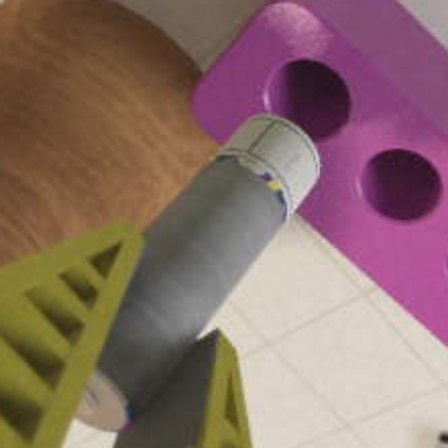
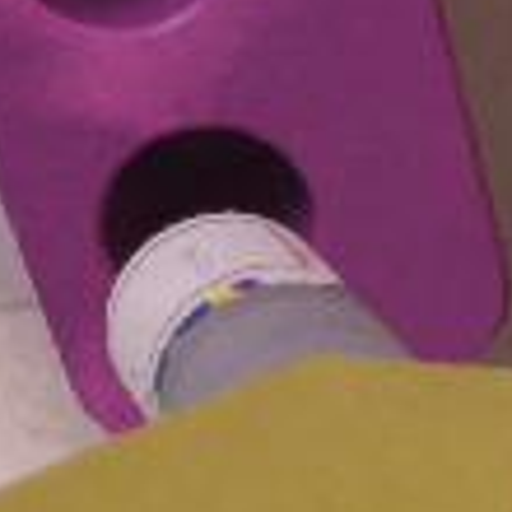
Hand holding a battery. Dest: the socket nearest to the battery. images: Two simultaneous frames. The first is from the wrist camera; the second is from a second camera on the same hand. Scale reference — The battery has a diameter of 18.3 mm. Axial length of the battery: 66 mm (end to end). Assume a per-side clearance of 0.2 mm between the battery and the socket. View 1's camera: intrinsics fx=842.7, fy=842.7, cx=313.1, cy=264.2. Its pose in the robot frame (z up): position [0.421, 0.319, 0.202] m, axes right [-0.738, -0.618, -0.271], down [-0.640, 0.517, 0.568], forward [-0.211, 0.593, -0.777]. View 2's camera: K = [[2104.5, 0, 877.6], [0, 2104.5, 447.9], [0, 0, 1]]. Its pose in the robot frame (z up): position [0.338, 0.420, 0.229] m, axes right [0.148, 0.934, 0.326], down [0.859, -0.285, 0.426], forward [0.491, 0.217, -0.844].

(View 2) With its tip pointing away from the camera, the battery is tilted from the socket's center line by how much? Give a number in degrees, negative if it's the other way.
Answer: -1

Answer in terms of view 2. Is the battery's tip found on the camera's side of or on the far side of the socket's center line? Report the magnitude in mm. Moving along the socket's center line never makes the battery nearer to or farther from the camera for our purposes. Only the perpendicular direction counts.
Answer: Camera's side, 1.0 mm
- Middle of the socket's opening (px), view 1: (307, 101)
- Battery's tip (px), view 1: (279, 153)
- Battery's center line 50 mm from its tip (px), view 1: (136, 324)
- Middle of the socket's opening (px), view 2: (212, 229)
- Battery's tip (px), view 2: (220, 318)
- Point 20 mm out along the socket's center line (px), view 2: (226, 310)
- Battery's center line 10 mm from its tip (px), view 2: (256, 363)
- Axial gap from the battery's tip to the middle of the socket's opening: 23.8 mm
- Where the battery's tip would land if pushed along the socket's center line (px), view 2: (204, 220)
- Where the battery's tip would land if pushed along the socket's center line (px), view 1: (312, 103)

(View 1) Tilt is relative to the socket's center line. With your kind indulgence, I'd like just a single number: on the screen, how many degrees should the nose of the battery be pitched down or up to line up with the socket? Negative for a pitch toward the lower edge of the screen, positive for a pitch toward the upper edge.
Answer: -7°
